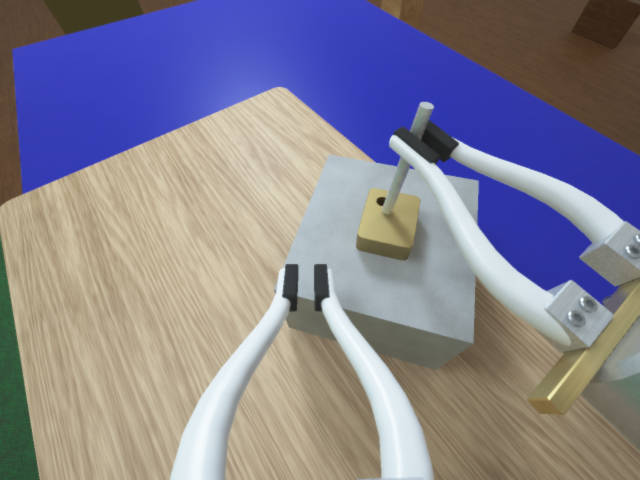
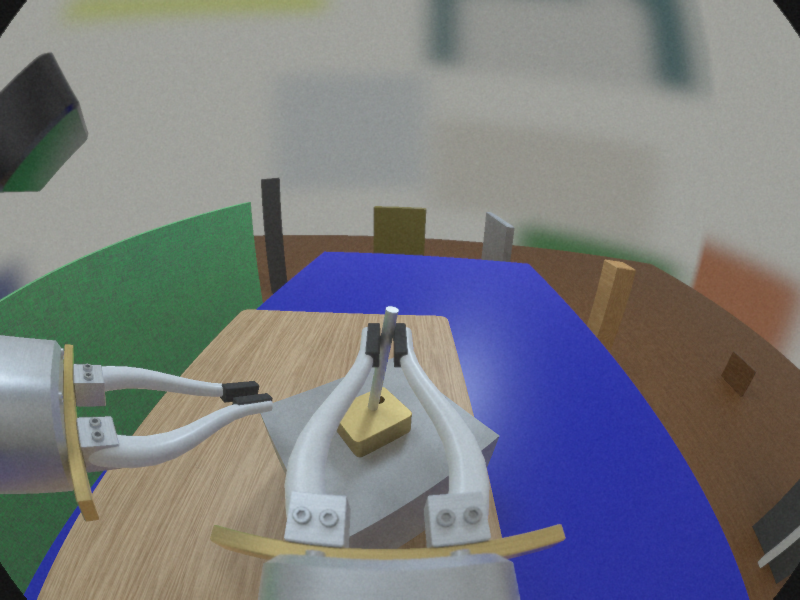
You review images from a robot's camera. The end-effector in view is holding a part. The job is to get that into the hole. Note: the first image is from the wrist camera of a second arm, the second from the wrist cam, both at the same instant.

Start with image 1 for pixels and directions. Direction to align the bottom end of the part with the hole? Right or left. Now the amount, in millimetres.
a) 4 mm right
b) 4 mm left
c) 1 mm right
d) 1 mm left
b

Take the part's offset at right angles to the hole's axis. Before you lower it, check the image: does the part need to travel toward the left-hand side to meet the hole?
Yes

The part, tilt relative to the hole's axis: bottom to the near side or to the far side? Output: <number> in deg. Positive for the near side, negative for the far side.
7

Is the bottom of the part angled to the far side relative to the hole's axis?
no

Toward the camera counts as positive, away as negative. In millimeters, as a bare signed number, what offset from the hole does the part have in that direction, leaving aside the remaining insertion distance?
7

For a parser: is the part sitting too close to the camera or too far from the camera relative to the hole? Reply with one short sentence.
It is too close to the camera.
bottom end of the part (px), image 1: [386, 210]
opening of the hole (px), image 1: [382, 201]
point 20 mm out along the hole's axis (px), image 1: [386, 179]
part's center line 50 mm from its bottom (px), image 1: [413, 140]
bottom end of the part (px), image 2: [372, 406]
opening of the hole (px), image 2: [378, 399]
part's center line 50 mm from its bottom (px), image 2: [386, 340]
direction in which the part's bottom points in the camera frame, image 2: [-0.19, 0.89, 0.40]
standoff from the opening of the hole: 1 mm
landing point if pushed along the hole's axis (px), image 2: [372, 407]
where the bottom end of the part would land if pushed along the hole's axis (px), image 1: [386, 211]

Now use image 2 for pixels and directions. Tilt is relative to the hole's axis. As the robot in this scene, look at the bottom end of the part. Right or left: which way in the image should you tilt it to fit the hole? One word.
right

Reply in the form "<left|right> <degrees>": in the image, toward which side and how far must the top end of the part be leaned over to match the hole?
left 9
